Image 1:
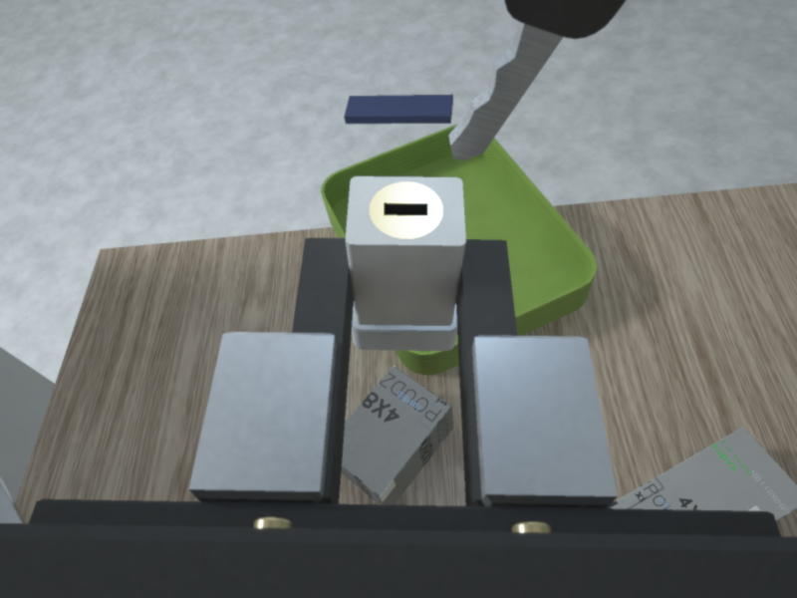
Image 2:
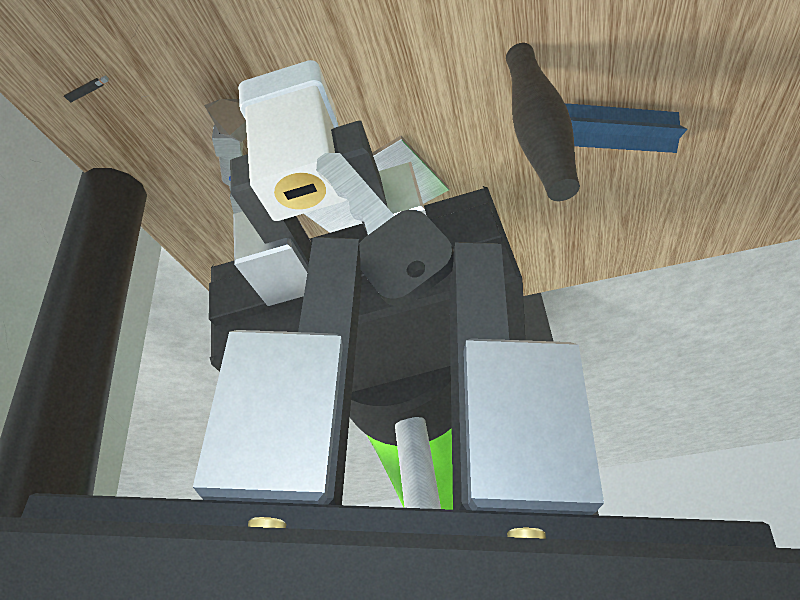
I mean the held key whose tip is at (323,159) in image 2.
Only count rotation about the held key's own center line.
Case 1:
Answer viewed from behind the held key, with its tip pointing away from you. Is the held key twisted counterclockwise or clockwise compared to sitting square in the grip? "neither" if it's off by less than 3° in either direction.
counterclockwise
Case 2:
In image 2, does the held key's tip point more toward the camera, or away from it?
away
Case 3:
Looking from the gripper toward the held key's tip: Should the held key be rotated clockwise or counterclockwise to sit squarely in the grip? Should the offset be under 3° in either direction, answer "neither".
clockwise
